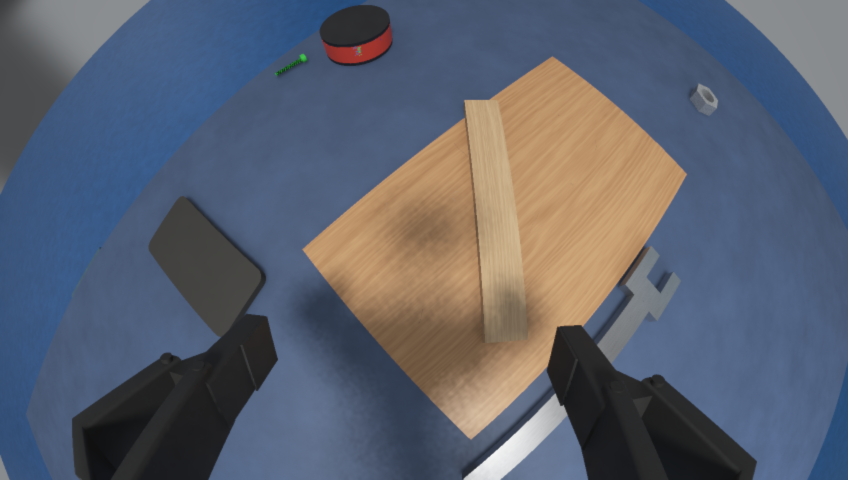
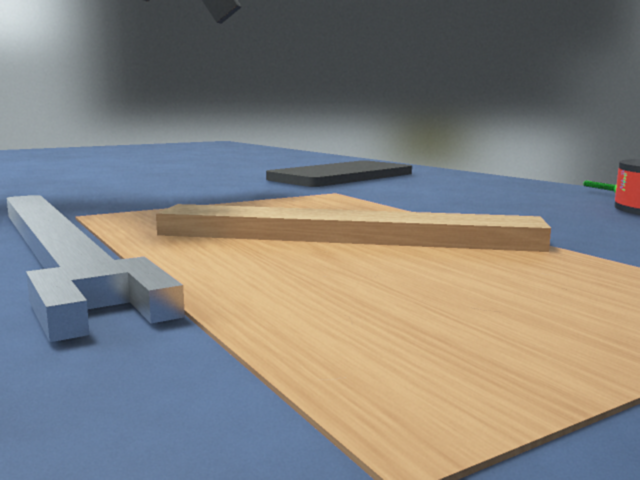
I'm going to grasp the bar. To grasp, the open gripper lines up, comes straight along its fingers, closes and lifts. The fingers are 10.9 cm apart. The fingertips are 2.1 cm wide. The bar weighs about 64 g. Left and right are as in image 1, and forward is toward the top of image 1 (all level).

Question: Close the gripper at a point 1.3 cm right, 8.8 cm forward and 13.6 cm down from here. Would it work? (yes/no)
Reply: no
